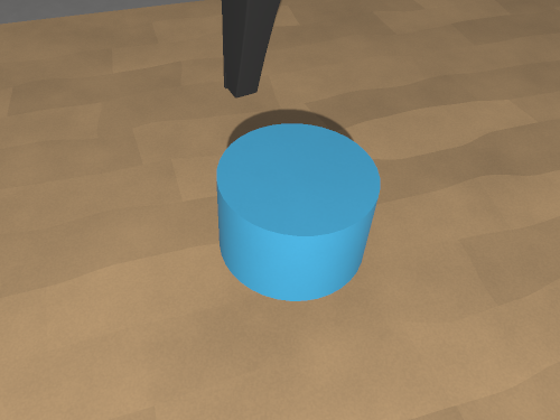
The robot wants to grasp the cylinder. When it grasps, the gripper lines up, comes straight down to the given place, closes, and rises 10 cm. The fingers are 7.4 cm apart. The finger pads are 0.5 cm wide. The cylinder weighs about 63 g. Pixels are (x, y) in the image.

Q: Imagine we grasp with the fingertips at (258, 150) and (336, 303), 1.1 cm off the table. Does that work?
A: Yes
